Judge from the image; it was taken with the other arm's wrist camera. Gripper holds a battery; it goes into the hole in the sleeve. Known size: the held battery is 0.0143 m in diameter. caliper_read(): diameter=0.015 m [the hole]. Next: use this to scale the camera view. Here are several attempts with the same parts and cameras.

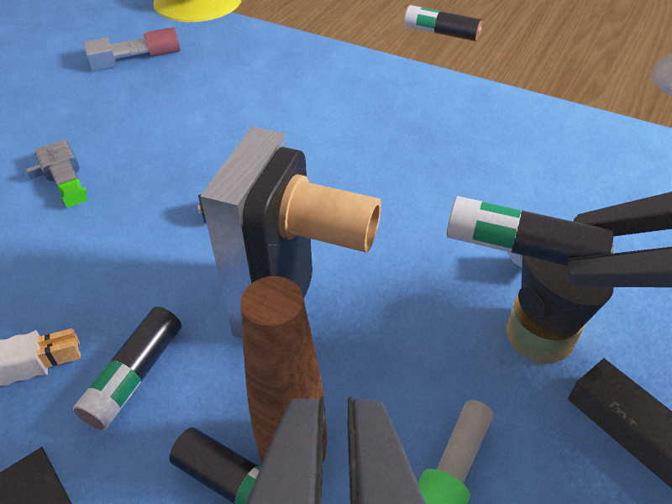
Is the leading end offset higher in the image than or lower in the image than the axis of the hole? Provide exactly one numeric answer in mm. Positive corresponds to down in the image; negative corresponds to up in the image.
-9.1
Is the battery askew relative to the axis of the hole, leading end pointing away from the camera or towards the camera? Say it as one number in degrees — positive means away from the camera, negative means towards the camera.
0
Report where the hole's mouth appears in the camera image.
x=373, y=225

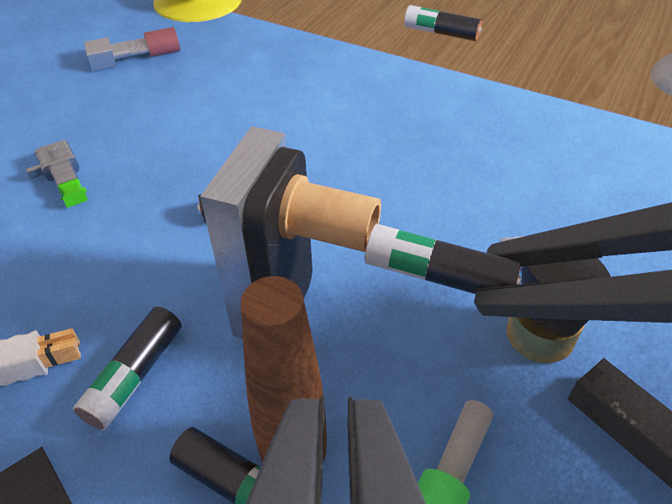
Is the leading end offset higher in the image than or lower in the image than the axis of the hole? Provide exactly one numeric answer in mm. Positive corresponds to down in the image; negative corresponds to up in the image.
6.2
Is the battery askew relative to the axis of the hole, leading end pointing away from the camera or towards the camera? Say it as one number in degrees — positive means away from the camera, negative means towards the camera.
-2
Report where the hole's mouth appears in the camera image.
x=373, y=225

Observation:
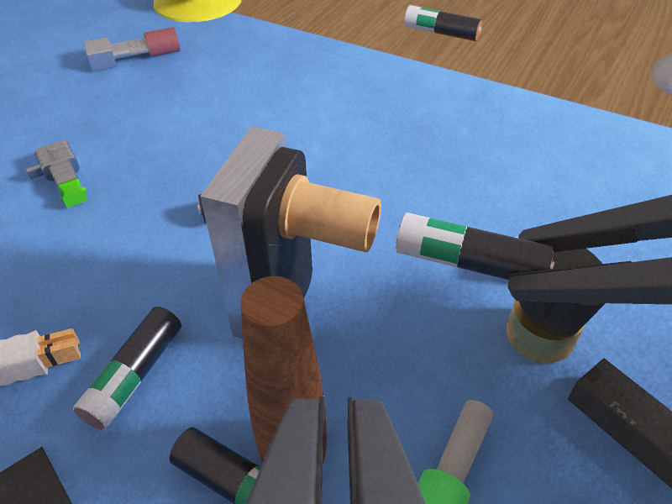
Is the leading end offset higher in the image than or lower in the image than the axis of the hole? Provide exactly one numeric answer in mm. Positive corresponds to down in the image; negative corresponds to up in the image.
0.0
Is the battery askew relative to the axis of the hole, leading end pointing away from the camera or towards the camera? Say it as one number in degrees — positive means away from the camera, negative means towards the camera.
0
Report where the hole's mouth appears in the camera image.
x=373, y=225
